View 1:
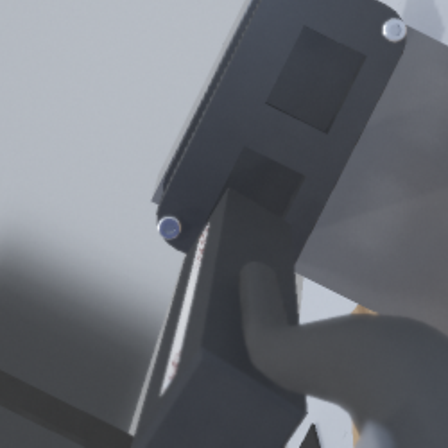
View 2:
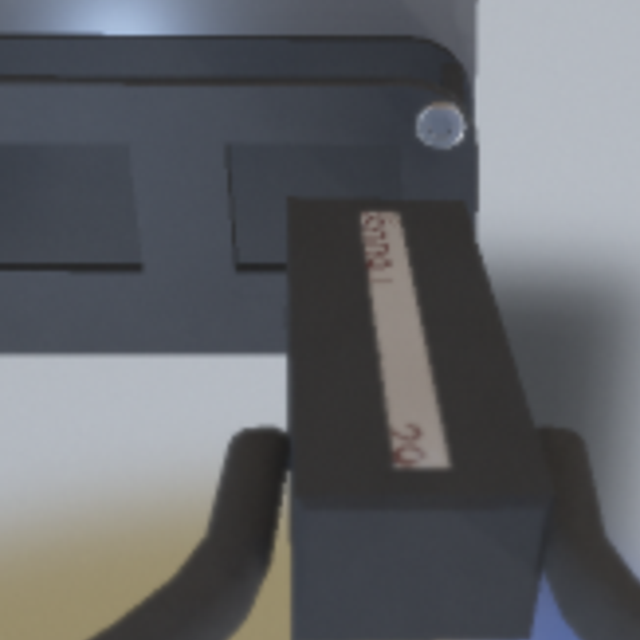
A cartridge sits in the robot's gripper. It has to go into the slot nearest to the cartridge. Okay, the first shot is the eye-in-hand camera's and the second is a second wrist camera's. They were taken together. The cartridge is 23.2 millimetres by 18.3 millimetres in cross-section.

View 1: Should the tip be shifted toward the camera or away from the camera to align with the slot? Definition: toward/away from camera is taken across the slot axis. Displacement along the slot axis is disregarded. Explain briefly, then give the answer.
View 1: tip at (237, 239), slot at (255, 199)
View 2: tip at (372, 257), slot at (315, 210)
Let g be the gap along the axis, d the offset away from view 1's camera, and s the offset to the right in view 1
s ≈ -6.9 mm
In view 1 it looks 8.6 mm out along the axis: 0.35 g + 0.93 d + 0.06 s = 8.6
In view 2 it looks 4.7 mm out along the axis: 0.38 g - 0.7 d - 0.6 s = 4.7
Solving: g = 11.4 mm, d = 5.4 mm
=> toward

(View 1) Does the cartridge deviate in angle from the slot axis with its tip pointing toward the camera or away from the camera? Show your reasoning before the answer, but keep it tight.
If it were straight, the cartridge would be seen about 24° from end-on
It's seen about 27° from end-on
Its rear end leans 27 - 24 = 3° away from the camera, so its tip points toward the camera
=> toward

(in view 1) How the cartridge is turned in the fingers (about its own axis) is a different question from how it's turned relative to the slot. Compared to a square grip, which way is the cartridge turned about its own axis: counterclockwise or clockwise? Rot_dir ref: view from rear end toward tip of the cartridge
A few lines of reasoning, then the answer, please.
Across its tip, its midline runs from (210, 222) to (264, 256)
Square in the fingers, that would run from (209, 224) to (265, 254)
So it's rolled about 4° clockwise
=> clockwise

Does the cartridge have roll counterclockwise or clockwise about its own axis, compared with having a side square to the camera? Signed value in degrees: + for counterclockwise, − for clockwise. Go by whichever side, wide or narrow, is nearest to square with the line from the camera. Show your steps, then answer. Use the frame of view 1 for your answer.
Across its tip, its midline runs from (210, 222) to (264, 256)
Square to the camera, that would run from (206, 234) to (268, 244)
So it's rolled about 24° clockwise
=> -24

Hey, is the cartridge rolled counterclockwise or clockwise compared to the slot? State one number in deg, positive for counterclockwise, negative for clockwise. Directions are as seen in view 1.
-4

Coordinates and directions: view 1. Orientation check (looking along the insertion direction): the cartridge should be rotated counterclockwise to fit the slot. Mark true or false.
True

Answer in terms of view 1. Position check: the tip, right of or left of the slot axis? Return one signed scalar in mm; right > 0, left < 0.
-6.9

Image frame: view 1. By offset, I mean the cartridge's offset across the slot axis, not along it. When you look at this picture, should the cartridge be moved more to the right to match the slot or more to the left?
right

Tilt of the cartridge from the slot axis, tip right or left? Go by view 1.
right

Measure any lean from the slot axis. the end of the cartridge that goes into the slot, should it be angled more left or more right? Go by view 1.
left
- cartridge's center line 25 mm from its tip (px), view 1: (230, 295)
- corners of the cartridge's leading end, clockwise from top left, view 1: (230, 189), (285, 223), (243, 288), (190, 255)
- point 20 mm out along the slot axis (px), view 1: (262, 228)
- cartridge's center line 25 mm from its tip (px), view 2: (387, 358)
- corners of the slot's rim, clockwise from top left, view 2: (224, 143), (401, 144), (401, 272), (234, 272)
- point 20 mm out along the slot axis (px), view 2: (304, 268)
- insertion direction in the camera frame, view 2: [0.00, -0.48, 0.88]
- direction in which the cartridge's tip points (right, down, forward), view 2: [-0.10, -0.54, 0.84]
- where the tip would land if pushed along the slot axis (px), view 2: (375, 225)
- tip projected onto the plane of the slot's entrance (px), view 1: (234, 222)

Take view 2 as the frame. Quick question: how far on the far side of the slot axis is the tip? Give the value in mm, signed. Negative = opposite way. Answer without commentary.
1.0

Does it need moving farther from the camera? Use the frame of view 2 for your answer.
No.
